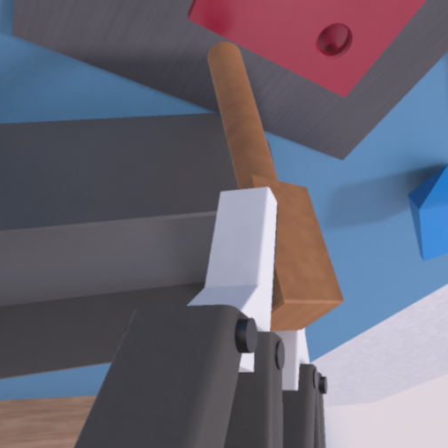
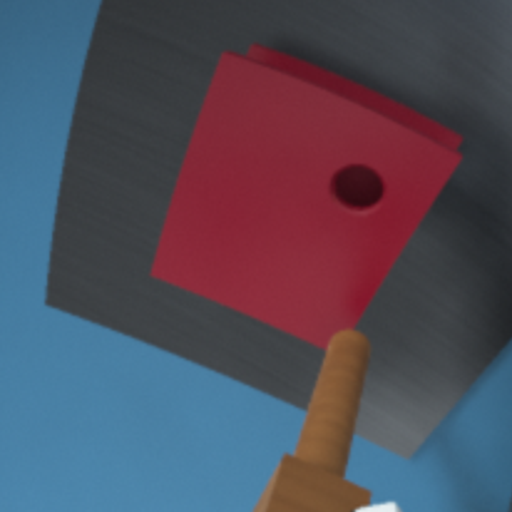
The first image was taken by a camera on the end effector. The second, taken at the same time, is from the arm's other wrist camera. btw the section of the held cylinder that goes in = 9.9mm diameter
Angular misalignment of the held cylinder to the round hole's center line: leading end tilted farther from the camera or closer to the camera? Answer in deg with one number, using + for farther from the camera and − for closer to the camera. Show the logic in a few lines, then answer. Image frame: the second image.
Leading end at (350, 346)
50 mm back along its center line: (313, 487)
If it were straight, that would be at (303, 500)
The difference has a component of 15.2 px closer to the camera
At about 3.68 px/mm, that's 15.2 / 3.68 = 4.1 mm
Its rear end leans asin(4.1 / 50) = 5° that way, so its leading end points farther from the camera
=> 5

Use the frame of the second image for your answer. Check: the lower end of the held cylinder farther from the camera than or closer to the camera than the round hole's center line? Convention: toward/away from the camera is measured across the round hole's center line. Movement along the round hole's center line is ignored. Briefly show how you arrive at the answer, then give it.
The second image: leading end at (350, 346), round hole at (357, 189)
The first image: leading end at (223, 55), round hole at (334, 42)
Let g be the gap along the axis, d the offset away from the second image's camera, and s the offset to the right in the second image
s ≈ 11.4 mm
In the second image it looks 34.1 mm out along the axis: 0.34 g + 0.93 d - 0.12 s = 34.1
In the first image it looks -11.1 mm out along the axis: 0.59 g - 0.63 d + 0.5 s = -11.1
Solving: g = 8.8 mm, d = 34.9 mm
=> farther
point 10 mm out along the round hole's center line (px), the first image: (341, 61)
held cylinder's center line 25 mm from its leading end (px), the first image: (240, 115)
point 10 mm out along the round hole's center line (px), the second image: (349, 204)
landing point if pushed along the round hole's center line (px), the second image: (356, 327)
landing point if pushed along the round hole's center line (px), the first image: (220, 37)

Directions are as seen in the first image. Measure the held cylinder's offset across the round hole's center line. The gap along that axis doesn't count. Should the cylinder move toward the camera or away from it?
away
